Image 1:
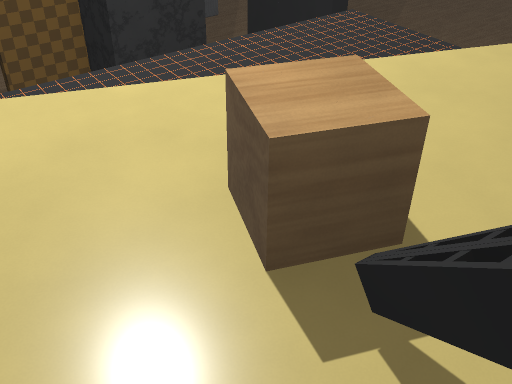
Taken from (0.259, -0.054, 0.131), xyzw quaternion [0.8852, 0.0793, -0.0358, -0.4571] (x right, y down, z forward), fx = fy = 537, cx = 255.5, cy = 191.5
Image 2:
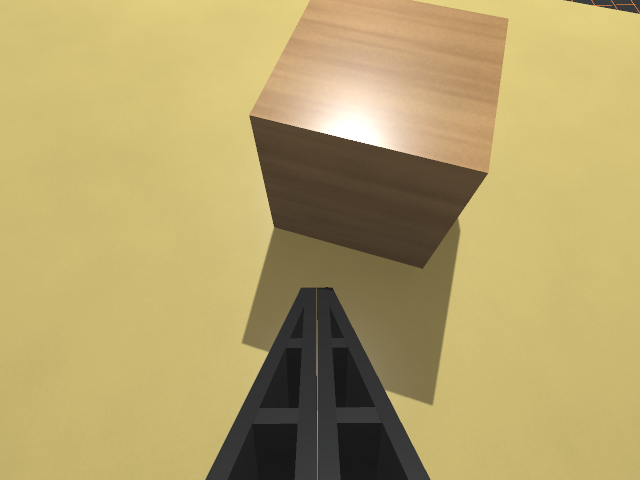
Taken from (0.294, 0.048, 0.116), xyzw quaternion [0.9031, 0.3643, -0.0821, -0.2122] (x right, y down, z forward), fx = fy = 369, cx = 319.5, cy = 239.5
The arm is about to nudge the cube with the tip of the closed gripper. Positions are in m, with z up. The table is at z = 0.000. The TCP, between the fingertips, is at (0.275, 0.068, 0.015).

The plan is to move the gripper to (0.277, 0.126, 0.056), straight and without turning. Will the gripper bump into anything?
Yes.
